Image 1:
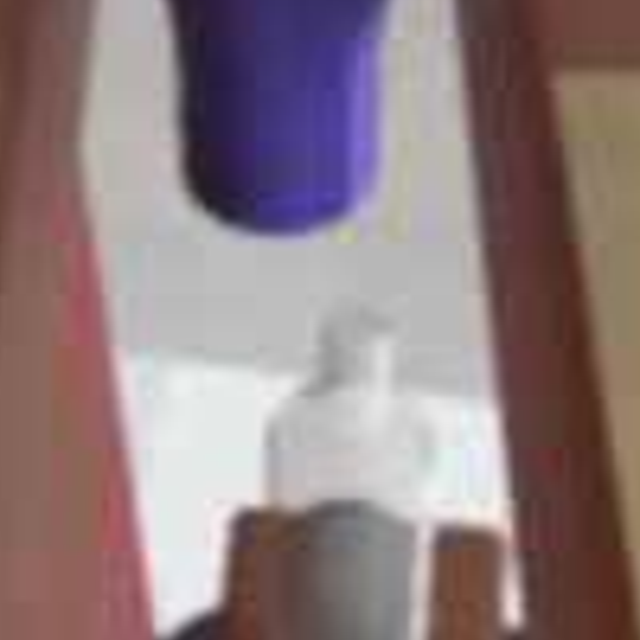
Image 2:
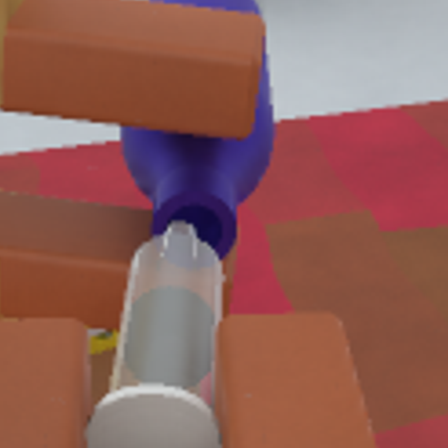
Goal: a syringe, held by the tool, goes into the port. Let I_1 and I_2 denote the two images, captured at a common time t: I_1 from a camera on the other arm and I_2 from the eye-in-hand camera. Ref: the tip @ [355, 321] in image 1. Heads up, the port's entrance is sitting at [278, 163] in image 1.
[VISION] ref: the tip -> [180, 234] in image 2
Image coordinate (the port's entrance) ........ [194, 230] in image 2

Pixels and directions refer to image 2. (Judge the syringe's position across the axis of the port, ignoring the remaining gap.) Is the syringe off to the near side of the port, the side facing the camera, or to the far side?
near
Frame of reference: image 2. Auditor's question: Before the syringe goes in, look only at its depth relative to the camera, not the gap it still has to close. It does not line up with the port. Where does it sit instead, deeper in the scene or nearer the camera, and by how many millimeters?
Nearer the camera, 5 mm
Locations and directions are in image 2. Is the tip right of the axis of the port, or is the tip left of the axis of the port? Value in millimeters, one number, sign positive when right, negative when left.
-2
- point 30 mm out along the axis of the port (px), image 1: [280, 468]
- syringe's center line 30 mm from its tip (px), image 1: [345, 603]
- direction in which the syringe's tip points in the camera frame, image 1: [0.00, -0.79, -0.61]
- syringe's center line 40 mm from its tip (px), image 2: [164, 397]
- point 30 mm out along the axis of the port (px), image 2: [190, 334]
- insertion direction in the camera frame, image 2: [0.02, -0.57, 0.82]
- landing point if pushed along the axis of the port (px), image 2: [182, 197]
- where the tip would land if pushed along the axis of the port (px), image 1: [358, 188]
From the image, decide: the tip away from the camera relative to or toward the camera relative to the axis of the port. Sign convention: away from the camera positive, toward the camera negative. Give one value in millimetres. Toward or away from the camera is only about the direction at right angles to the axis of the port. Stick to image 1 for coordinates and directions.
-2
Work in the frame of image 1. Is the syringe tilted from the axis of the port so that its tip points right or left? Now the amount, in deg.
0°
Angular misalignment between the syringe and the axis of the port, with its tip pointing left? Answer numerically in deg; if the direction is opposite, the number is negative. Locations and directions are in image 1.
0
